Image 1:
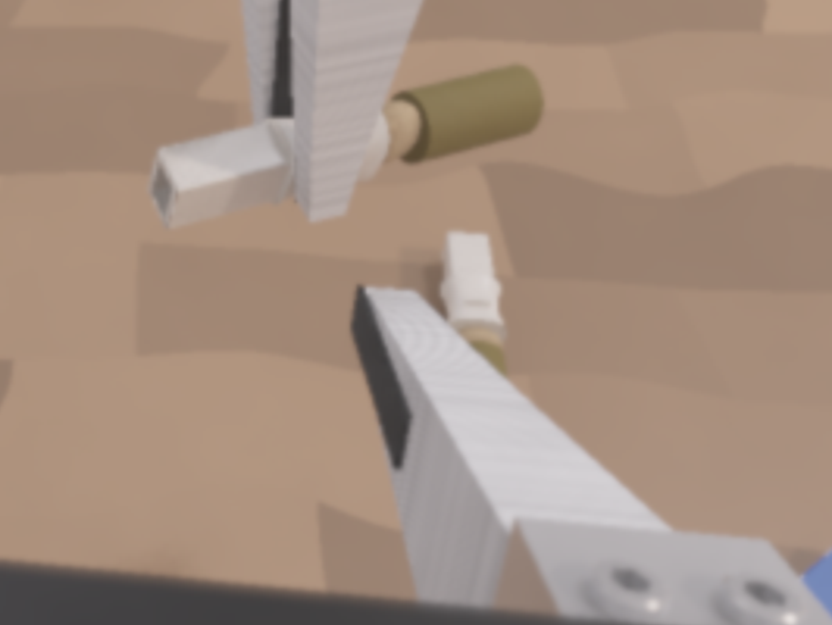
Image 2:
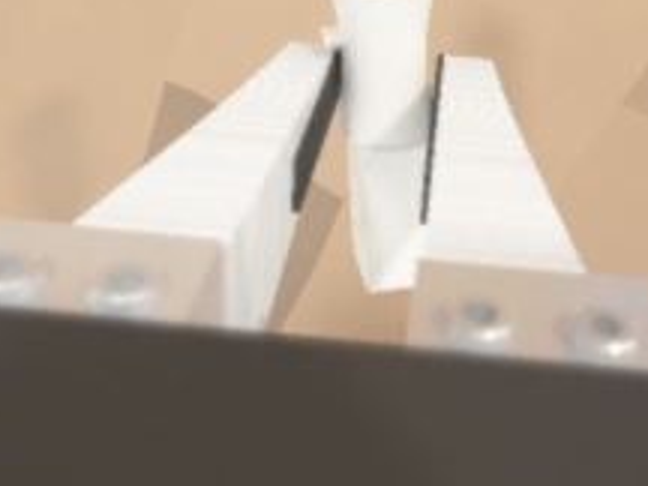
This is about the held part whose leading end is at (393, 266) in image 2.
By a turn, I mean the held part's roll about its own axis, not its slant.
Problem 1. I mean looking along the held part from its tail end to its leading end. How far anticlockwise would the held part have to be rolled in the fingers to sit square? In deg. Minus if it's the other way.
-16

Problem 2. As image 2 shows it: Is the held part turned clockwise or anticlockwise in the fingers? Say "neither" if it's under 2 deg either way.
Anticlockwise
